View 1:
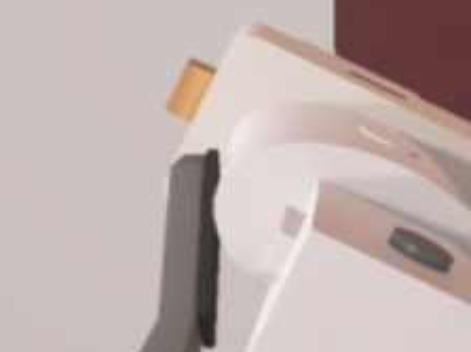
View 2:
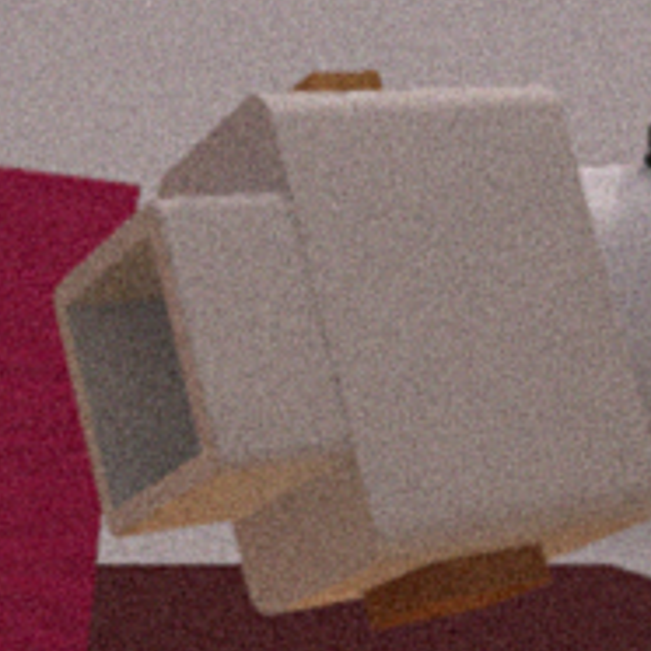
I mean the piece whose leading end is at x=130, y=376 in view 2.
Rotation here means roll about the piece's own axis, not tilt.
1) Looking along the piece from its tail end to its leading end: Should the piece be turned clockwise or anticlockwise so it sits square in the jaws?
Anticlockwise

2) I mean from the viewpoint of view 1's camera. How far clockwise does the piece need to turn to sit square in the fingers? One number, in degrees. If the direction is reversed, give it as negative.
-26

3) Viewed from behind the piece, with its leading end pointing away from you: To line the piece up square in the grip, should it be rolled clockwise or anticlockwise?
Anticlockwise

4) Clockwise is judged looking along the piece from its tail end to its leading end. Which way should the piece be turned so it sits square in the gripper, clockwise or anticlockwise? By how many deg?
Anticlockwise, 26°
